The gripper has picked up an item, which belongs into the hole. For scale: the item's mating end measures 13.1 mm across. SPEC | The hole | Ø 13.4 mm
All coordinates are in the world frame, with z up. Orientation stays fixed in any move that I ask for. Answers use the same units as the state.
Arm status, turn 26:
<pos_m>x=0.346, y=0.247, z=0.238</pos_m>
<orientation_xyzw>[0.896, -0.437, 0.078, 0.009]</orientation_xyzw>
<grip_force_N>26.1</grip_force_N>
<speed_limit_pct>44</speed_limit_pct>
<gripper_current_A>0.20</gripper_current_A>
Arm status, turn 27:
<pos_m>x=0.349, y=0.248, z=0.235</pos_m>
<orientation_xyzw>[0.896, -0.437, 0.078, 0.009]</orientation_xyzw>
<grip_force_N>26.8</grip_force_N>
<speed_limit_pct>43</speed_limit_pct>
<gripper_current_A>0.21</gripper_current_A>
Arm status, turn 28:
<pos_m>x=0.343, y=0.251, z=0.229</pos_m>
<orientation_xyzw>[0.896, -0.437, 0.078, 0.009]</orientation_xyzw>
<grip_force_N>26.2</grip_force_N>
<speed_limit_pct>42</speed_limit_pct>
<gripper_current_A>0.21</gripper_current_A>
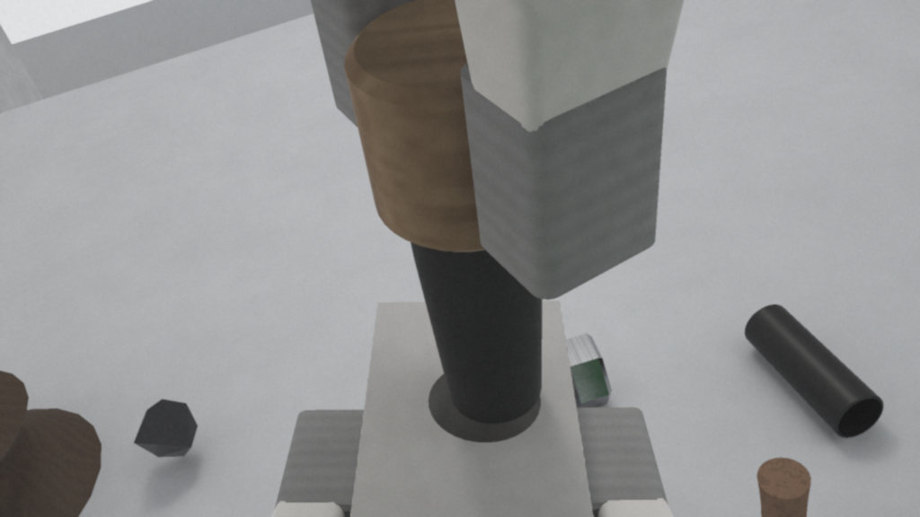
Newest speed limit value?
42%
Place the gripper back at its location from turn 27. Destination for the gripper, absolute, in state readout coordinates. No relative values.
x=0.349, y=0.248, z=0.235
